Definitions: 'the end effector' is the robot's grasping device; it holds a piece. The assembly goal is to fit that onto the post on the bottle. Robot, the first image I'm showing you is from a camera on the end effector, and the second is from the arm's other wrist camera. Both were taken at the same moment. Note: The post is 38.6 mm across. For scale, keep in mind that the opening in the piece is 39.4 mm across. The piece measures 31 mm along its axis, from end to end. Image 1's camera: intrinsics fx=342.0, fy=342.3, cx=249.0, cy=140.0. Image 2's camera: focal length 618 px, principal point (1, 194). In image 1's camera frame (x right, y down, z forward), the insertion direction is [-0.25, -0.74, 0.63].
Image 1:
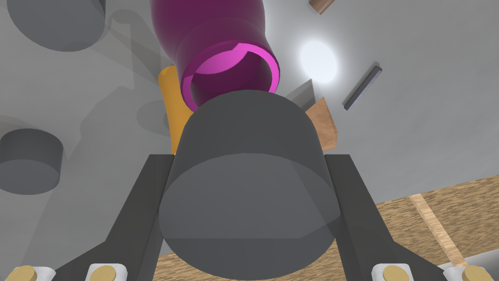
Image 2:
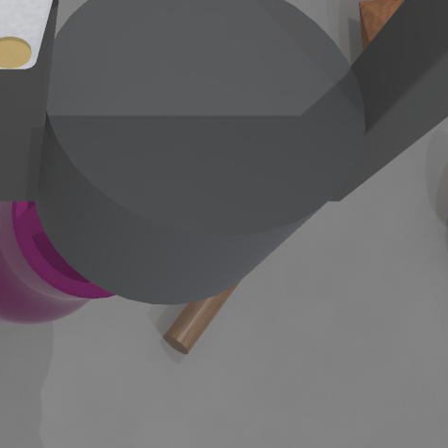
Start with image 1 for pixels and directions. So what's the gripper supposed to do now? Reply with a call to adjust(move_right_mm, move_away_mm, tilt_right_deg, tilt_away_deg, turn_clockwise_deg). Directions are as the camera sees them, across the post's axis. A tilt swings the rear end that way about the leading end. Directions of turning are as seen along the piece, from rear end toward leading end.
adjust(1.6, 0.4, 10, 19, 0)
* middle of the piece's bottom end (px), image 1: (249, 152)
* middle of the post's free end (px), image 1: (232, 85)
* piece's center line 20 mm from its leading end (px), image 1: (249, 195)
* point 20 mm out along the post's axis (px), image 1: (244, 123)
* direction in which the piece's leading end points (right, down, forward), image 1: [0.00, -0.56, 0.83]
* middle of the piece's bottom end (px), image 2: (153, 188)
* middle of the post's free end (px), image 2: (92, 215)
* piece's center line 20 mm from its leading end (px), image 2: (181, 129)
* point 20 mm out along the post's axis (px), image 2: (130, 200)
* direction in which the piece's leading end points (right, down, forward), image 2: [0.00, 0.44, 0.90]
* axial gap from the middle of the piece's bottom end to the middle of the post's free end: 32.7 mm
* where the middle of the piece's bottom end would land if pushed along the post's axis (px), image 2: (85, 214)
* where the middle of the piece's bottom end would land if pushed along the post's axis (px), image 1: (227, 86)
